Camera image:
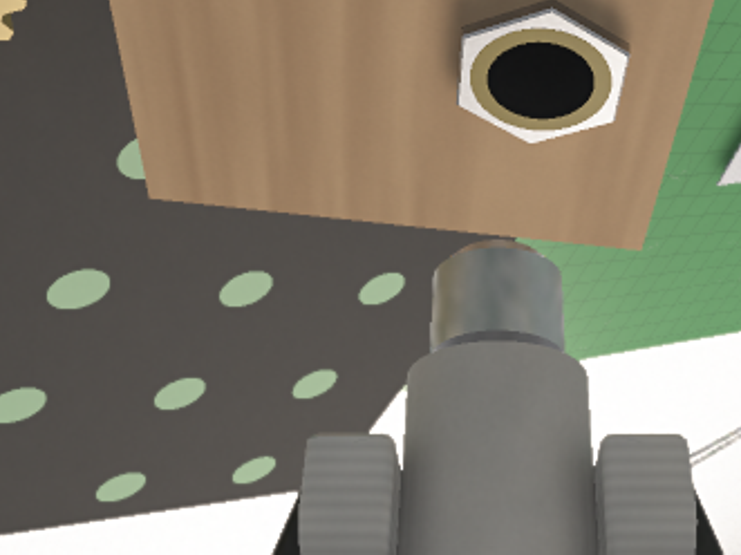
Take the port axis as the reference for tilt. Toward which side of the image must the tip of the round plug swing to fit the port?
Right

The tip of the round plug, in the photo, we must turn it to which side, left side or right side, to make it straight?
right

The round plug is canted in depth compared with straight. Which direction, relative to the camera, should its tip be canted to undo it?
Away from the camera

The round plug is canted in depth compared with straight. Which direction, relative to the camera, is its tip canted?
Toward the camera

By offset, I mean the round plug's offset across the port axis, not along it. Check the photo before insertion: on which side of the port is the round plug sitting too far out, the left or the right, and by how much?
The left, 4 mm
